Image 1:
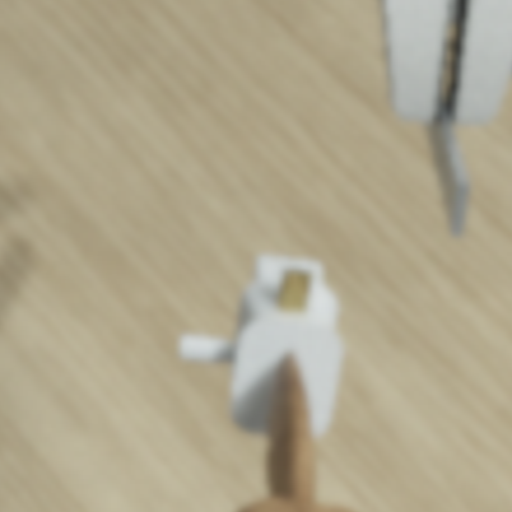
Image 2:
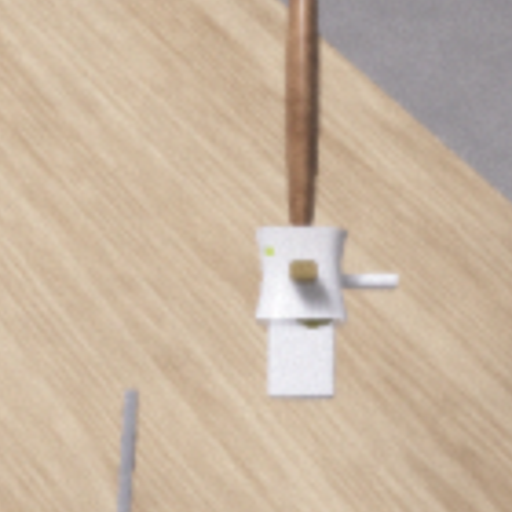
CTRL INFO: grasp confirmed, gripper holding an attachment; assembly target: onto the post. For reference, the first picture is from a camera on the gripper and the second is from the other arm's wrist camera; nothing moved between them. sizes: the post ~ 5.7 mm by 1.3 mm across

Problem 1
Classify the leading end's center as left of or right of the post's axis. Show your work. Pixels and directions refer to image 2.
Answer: Leading end at (300, 398), post at (132, 390)
Gap along the axis ≈ 0.3 mm
Pushed straight on, it lands at (300, 401)
Its miss has a component of 168.3 px right
Scale that way ≈ 9.58 px/mm
Offset = 168.3 / 9.58 = 17.6 mm
So: Right

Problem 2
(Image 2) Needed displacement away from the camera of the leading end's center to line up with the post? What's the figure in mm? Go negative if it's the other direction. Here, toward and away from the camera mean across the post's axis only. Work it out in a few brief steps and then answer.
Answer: Image 2: leading end at (300, 398), post at (132, 390)
Image 1: leading end at (281, 307), post at (460, 210)
Let g be the gap along the axis, d the offset away from image 2's camera, and s the offset to the right in image 2
s ≈ 17.6 mm
In image 2 it looks -0.1 mm out along the axis: 1.0 g - 0.03 d = -0.1
In image 1 it looks 4.4 mm out along the axis: 0.36 g + 0.86 d - 0.37 s = 4.4
Solving: g = 0.3 mm, d = 12.6 mm
So: -12.6

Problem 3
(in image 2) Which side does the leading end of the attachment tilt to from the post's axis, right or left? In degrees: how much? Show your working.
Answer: Leading end at (300, 398)
30 mm back along its center line: (302, 131)
If it were straight, that would be at (310, 132)
The difference has a component of 8.0 px left
At about 8.76 px/mm, that's 8.0 / 8.76 = 0.9 mm
Its tail end leans asin(0.9 / 30) = 2° that way, so its leading end points right
So: 2 degrees right

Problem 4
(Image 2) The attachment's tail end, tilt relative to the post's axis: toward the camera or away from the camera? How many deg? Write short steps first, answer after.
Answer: Leading end at (300, 398)
30 mm back along its center line: (302, 131)
If it were straight, that would be at (310, 132)
The difference has a component of 0.4 px toward the camera
At about 2.15 px/mm, that's 0.4 / 2.15 = 0.2 mm
Its tail end leans asin(0.2 / 30) = 0° that way
So: 0 degrees
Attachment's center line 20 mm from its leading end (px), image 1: (285, 390)
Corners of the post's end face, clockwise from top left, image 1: (458, 183), (470, 184), (462, 237), (450, 236)
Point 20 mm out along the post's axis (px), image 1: (480, 286)
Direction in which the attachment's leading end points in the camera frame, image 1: [0.01, -0.55, 0.84]
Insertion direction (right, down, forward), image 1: [0.04, -0.55, 0.83]
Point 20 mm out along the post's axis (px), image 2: (144, 192)
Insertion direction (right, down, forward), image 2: [-0.04, 0.98, -0.20]
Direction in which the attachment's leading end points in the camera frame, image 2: [-0.01, 0.98, -0.19]
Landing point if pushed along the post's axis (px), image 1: (281, 306)
